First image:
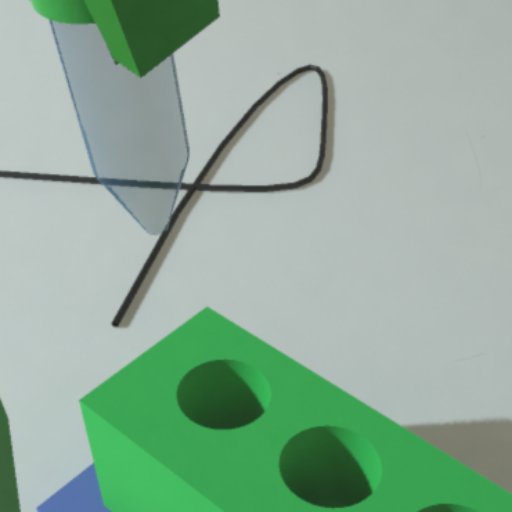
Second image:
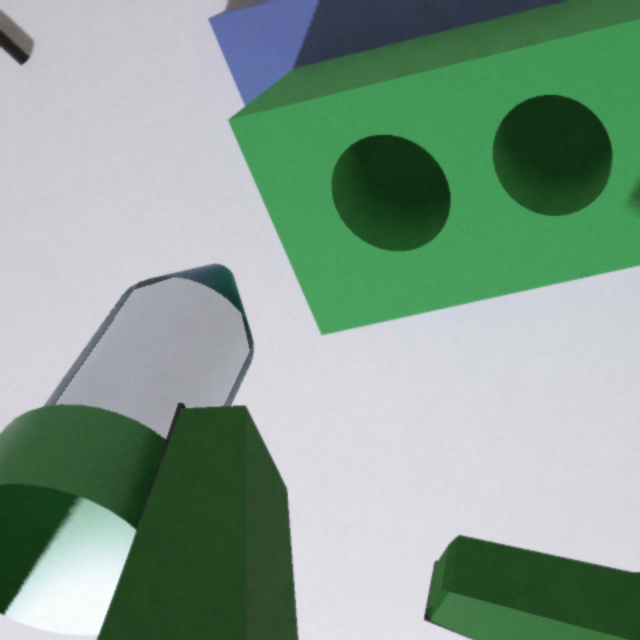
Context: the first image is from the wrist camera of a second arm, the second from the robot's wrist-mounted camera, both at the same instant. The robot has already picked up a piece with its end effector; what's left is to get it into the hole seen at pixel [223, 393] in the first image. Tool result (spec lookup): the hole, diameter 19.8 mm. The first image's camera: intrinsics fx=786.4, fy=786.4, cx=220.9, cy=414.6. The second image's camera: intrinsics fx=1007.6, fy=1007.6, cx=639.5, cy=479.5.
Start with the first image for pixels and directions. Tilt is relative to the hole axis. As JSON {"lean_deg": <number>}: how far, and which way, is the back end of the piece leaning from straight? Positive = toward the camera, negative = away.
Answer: {"lean_deg": 4}
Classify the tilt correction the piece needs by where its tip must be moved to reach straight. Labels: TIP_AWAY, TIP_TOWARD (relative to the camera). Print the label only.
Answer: TIP_TOWARD
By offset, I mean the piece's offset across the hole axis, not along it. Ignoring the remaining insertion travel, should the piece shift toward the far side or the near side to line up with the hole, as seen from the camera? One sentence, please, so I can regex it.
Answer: It should shift toward the near side.
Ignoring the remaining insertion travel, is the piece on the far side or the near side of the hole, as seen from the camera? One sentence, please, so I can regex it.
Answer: It is on the far side.
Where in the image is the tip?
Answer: (156, 227)
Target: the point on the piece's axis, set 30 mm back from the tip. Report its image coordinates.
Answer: (123, 82)
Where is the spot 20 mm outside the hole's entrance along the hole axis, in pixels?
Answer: (221, 322)
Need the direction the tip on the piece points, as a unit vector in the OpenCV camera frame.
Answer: [0.11, 0.58, 0.81]
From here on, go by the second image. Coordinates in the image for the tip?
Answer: (218, 277)
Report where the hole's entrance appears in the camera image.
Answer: (391, 194)
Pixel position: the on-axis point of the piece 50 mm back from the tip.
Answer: (82, 513)
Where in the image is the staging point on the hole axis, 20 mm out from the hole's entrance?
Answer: (366, 236)
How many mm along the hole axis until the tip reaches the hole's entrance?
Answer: 31.3 mm
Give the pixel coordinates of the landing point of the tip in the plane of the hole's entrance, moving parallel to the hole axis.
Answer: (279, 206)
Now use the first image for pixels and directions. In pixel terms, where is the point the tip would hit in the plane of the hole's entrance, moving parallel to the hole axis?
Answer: (168, 345)
